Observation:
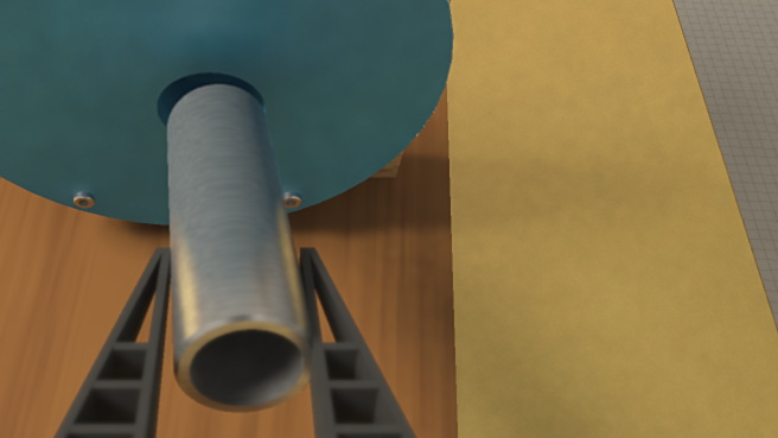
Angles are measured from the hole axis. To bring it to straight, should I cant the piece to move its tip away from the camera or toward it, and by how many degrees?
Tip toward the camera, 21°

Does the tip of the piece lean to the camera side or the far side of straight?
It leans to the far side, by 21°.

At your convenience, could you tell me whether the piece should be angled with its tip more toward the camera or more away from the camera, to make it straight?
Toward

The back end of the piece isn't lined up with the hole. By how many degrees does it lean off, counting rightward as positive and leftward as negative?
+4°

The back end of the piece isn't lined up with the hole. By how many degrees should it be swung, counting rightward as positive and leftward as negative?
-4°

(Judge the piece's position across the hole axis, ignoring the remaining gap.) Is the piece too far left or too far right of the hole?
right

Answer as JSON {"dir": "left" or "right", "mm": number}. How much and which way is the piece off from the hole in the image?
{"dir": "right", "mm": 2}

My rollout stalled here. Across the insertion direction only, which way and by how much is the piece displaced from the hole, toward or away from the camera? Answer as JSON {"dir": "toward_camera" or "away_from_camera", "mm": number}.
{"dir": "toward_camera", "mm": 8}

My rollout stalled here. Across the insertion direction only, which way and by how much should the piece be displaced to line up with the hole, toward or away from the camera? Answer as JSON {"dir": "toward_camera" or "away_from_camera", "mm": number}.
{"dir": "away_from_camera", "mm": 8}
